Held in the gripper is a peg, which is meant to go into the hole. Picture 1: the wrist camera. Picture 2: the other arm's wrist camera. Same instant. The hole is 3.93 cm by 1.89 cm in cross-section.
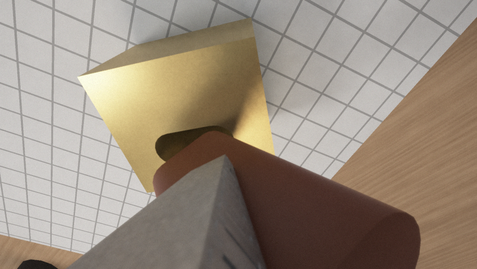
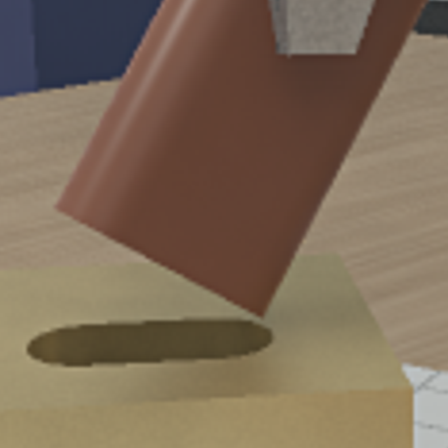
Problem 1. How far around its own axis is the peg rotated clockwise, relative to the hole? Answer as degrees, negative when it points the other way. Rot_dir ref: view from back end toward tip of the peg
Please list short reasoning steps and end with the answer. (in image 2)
Across its tip, its midline runs from [57, 210] to [256, 315]
Matched to the hole, that would run from [52, 207] to [265, 320]
So it's rolled about 16° counterclockwise
Answer: -16
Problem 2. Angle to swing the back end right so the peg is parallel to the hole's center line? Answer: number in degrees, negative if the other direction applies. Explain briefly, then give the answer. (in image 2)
Tip at [160, 264]
30 mm back along its center line: [249, 93]
If it were straight, that would be at [153, 72]
The difference has a component of 97.8 px right
At about 6.5 px/mm, that's 97.8 / 6.5 = 15.0 mm
Its back end leans asin(15.0 / 30) = 30° that way, so its tip points left
Answer: -30
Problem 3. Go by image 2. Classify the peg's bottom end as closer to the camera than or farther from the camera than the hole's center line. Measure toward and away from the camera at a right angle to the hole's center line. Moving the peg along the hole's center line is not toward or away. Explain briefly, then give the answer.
Image 2: tip at [160, 264], hole at [150, 341]
Image 1: tip at [194, 165], hole at [194, 146]
Let g be the gap along the axis, d the offset away from image 2's camera, and s the offset to the right in image 2
s ≈ 2.0 mm
In image 2 it looks 11.6 mm out along the axis: 0.94 g + 0.34 d = 11.6
In image 1 it looks 7.8 mm out along the axis: 0.6 g - 0.69 d - 0.41 s = 7.8
Solving: g = 12.8 mm, d = -1.3 mm
Answer: closer
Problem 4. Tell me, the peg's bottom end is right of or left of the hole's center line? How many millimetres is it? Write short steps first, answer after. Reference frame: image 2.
Tip at [160, 264], hole at [150, 341]
Gap along the axis ≈ 12.8 mm
Pushed straight in, it lands at [163, 343]
Its miss has a component of 12.6 px right
Scale that way ≈ 6.32 px/mm
Offset = 12.6 / 6.32 = 2.0 mm
Answer: 2.0 mm right
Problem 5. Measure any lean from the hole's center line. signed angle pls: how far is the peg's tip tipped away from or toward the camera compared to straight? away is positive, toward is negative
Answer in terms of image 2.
-17°
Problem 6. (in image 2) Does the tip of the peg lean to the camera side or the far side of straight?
It leans to the camera side, by 17°.
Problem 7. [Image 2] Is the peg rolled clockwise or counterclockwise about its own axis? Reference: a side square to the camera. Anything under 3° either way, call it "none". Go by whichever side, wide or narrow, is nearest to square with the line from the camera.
counterclockwise
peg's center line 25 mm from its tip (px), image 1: [213, 185]
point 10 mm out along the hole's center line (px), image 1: [190, 159]
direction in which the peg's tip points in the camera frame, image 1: [-0.43, -0.17, 0.89]
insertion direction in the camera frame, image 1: [0.02, -0.54, 0.84]
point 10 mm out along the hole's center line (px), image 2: [148, 280]
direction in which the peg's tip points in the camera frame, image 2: [-0.46, 0.88, -0.06]
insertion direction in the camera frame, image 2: [0.03, 0.97, 0.25]
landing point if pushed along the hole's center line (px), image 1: [199, 147]
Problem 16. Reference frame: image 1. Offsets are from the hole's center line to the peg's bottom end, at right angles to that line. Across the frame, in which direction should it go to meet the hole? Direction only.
left
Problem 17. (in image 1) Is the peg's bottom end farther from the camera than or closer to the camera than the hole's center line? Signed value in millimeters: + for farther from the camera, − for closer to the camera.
+0.1
